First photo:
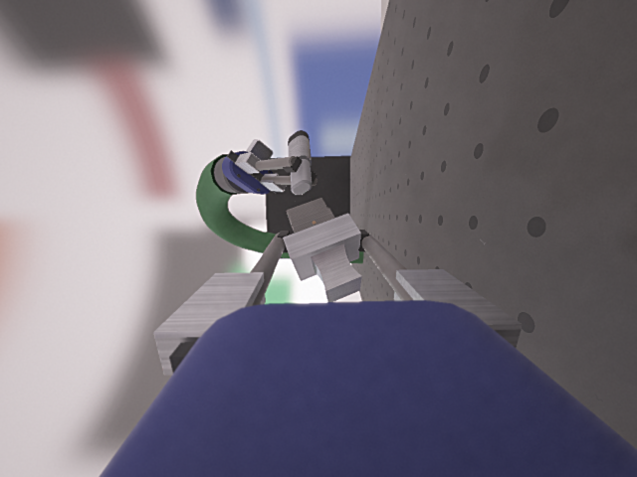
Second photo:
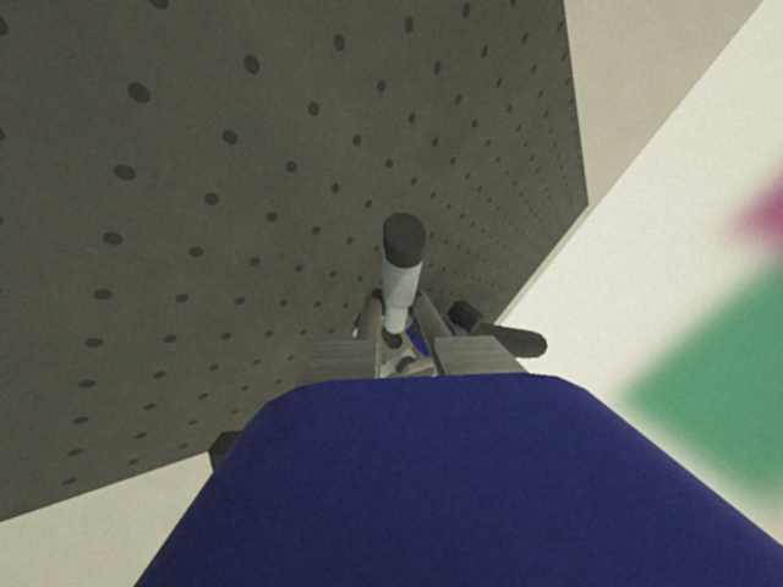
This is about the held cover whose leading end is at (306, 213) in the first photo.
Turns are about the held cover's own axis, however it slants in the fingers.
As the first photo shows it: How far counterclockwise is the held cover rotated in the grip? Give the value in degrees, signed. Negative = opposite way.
7
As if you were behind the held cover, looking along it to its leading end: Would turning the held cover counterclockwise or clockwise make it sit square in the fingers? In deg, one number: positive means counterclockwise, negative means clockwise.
-7
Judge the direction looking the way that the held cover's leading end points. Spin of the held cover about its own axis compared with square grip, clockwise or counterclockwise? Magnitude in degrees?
counterclockwise, 7°
